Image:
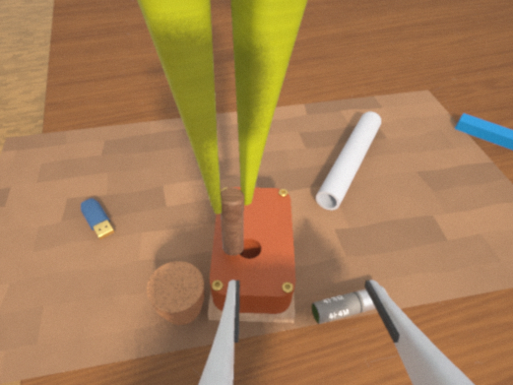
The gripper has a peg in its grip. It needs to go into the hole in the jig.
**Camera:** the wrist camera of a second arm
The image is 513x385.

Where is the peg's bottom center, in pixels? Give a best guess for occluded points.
(233, 248)
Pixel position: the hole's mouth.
(249, 248)
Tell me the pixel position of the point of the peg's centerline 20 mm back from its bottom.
(232, 228)
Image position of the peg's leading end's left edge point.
(224, 248)
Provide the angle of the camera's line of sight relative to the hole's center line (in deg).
33
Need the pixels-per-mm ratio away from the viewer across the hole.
1.3
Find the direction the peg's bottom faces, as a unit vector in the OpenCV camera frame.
[-0.01, 0.65, 0.76]
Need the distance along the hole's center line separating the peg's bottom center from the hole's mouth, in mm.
1.5
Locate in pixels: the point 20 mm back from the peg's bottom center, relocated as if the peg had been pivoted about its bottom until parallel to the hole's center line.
(232, 230)
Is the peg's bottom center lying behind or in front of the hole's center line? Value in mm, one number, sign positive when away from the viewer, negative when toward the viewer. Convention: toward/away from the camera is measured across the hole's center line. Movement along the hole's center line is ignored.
-0.5
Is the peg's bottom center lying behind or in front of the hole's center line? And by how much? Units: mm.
0.5 mm in front
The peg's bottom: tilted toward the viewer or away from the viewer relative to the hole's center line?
toward
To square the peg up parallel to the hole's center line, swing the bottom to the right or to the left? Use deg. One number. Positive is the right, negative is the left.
+1
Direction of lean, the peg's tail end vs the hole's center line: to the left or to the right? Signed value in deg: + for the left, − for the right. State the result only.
-1
